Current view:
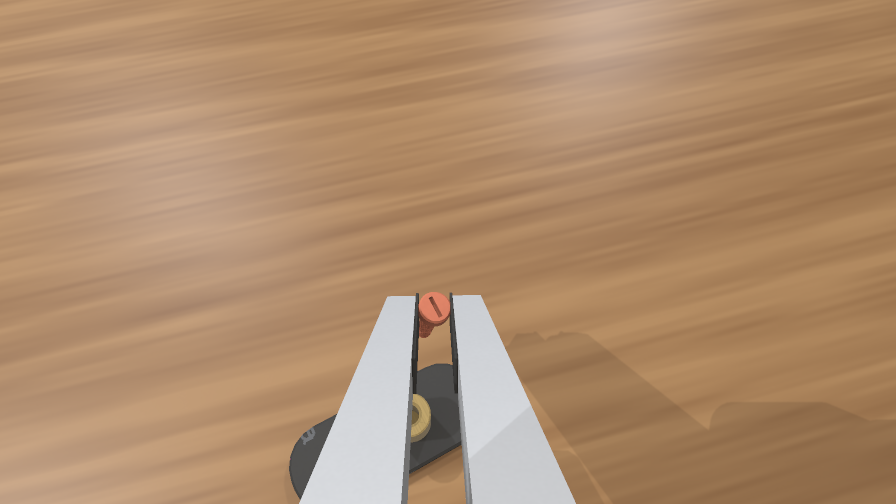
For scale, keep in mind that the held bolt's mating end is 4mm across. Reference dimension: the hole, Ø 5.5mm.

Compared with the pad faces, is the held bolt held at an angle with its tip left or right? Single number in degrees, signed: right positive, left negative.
-10
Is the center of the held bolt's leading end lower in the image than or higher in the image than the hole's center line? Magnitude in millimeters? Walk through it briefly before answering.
Tip at (423, 330), hole at (409, 414)
Gap along the axis ≈ 16.5 mm
Pushed straight in, it lands at (424, 348)
Its miss has a component of 66.0 px up in the image
Scale that way ≈ 3.6 px/mm
Offset = 66.0 / 3.6 = 18.3 mm
Answer: Higher, 18.3 mm
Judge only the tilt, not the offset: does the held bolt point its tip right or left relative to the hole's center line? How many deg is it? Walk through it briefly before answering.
Tip at (423, 330)
10 mm back along its center line: (429, 319)
If it were straight, that would be at (422, 318)
The difference has a component of 7.0 px right
At about 4.12 px/mm, that's 7.0 / 4.12 = 1.7 mm
Its back end leans asin(1.7 / 10) = 10° that way, so its tip points left
Answer: Left, 10 degrees
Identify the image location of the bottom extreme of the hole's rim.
(408, 424)
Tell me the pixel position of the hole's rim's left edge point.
(399, 414)
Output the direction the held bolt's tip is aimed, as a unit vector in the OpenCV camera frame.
[-0.17, 0.42, 0.89]
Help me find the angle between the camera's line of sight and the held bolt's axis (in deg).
19 degrees
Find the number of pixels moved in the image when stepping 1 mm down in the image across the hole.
3.8
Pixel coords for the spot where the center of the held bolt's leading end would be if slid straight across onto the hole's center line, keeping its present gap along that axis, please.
(405, 403)
